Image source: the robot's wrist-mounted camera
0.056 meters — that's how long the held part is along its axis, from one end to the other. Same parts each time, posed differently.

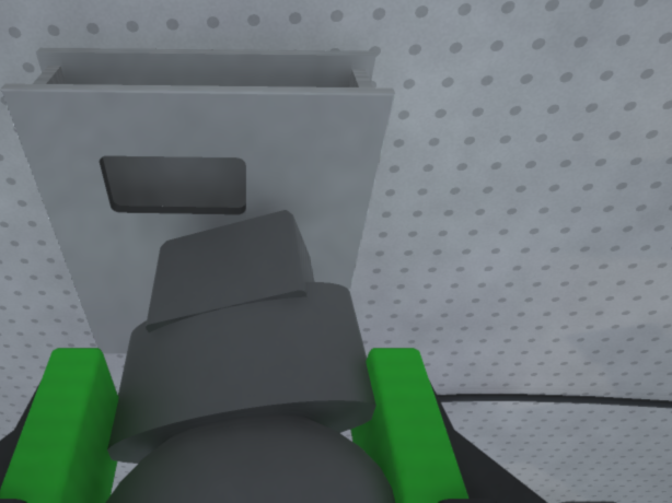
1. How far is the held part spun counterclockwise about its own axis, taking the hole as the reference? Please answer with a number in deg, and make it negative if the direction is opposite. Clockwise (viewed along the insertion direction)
+19
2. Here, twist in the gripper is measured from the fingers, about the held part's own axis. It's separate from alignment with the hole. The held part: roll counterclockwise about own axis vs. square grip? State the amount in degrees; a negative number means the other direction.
+19
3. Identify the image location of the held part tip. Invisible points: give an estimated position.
[236, 247]
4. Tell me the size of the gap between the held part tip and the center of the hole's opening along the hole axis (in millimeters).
8 mm

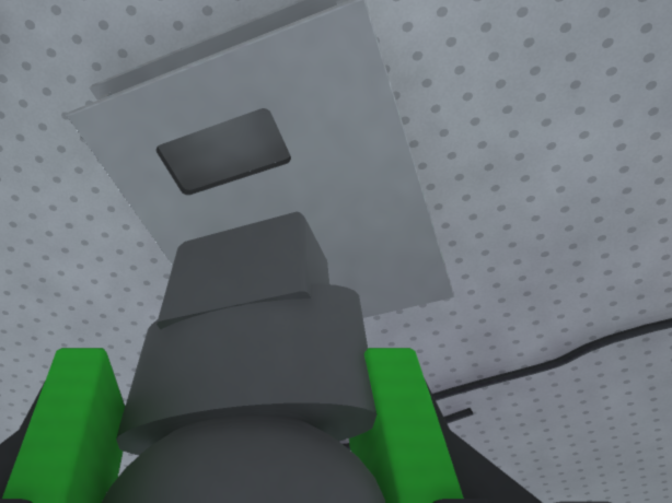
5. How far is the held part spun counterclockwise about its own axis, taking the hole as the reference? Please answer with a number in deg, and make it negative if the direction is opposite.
+1
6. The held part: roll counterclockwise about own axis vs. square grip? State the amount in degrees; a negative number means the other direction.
+25
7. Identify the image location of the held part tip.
[252, 250]
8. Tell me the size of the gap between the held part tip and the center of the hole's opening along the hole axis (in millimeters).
22 mm

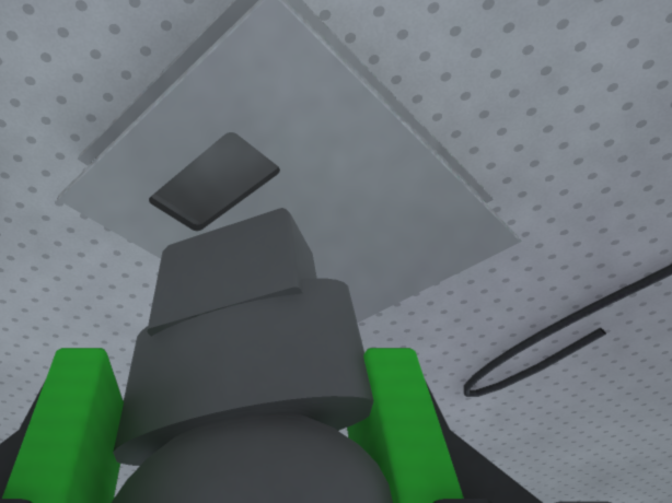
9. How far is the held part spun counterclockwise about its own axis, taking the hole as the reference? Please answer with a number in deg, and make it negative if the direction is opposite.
-21
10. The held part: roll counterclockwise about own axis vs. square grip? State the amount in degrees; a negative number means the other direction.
+24
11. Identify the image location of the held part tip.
[237, 248]
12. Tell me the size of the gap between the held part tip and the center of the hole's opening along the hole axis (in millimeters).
16 mm

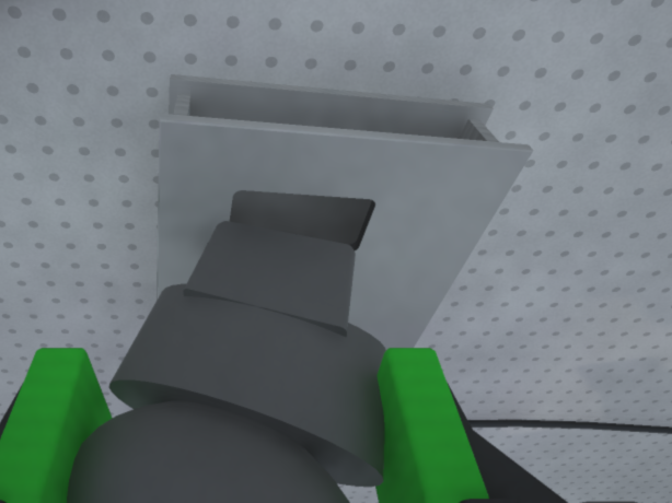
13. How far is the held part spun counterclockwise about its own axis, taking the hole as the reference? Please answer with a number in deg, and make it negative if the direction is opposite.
+10
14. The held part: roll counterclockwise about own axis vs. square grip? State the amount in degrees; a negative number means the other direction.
+2
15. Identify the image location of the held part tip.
[284, 257]
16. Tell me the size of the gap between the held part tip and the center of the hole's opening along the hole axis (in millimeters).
5 mm

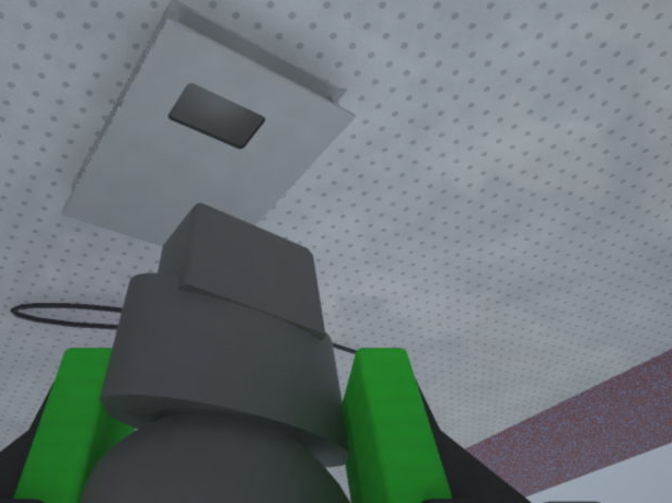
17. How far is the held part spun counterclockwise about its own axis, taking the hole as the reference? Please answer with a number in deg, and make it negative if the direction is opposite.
0
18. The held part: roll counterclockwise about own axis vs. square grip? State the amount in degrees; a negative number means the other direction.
-32
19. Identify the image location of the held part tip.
[238, 246]
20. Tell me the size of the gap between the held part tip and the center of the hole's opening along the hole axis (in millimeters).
65 mm

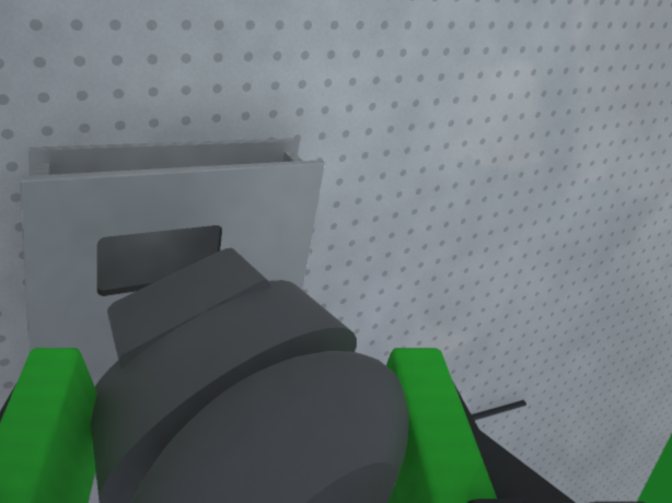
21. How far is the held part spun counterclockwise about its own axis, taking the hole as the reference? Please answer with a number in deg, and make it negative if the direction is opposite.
+17
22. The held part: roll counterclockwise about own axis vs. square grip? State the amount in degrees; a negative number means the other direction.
+16
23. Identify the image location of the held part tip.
[181, 303]
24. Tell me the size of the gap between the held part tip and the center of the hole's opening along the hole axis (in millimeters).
17 mm

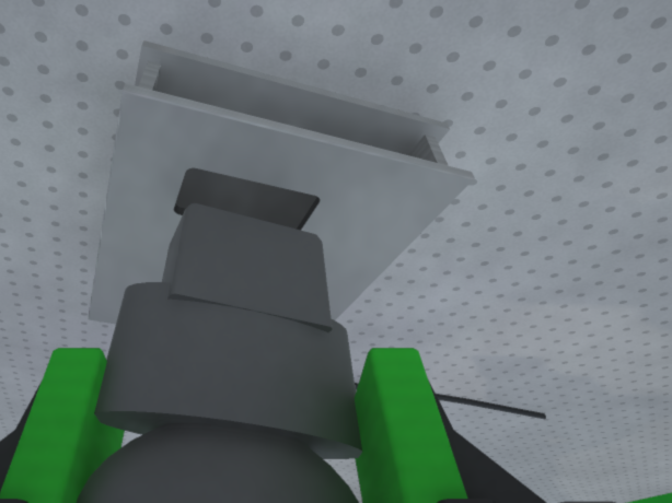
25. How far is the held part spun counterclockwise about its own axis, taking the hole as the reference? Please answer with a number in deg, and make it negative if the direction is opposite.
-3
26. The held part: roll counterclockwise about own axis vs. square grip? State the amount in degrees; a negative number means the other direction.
-20
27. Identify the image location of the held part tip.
[244, 238]
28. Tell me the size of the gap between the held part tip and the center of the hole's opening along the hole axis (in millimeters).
9 mm

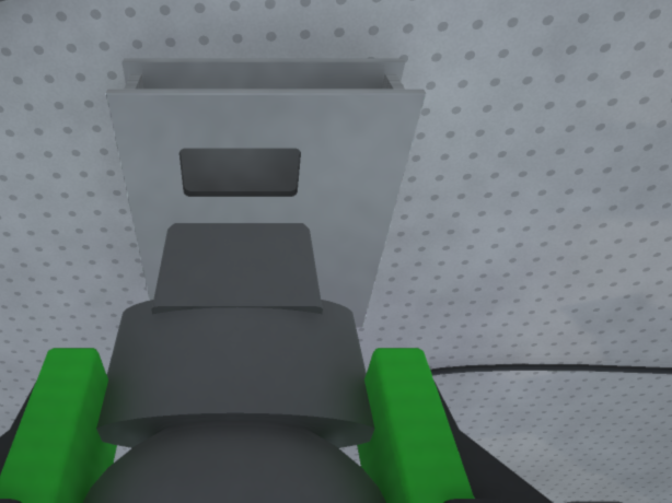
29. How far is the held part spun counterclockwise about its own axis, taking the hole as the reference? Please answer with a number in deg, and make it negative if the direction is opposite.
0
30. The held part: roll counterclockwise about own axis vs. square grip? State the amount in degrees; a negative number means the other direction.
0
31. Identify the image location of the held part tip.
[239, 246]
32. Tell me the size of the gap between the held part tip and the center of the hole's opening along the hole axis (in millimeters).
24 mm
